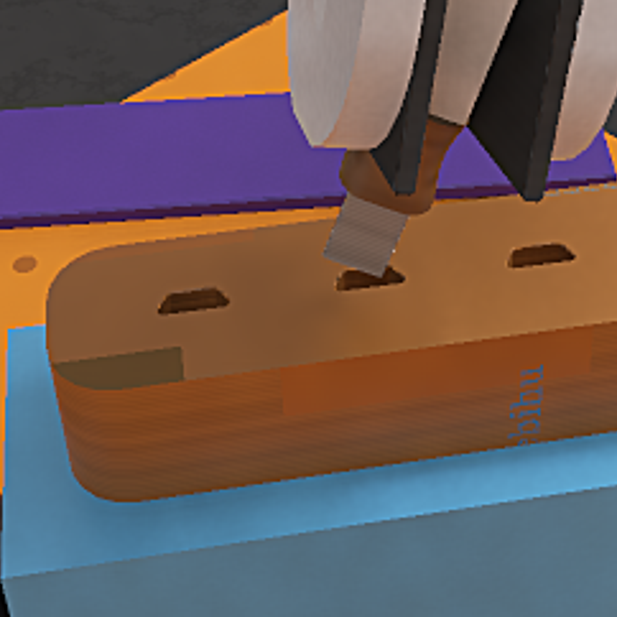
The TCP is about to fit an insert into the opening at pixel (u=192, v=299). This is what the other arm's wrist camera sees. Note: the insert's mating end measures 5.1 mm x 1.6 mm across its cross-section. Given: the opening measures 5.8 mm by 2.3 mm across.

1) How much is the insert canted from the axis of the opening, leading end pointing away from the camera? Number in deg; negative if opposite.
5
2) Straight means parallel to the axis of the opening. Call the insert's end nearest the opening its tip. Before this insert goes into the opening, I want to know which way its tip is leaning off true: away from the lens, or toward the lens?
Away from the lens
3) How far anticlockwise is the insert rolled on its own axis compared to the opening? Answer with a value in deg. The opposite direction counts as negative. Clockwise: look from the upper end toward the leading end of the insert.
-20
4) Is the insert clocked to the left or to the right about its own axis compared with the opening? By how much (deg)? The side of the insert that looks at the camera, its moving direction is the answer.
left, 20°
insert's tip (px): (353, 260)
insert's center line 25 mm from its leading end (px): (452, 29)
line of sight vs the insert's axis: 45°
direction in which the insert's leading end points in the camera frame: [-0.29, 0.73, 0.61]
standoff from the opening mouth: 3 mm
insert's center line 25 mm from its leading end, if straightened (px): (343, 5)
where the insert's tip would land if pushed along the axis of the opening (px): (354, 291)
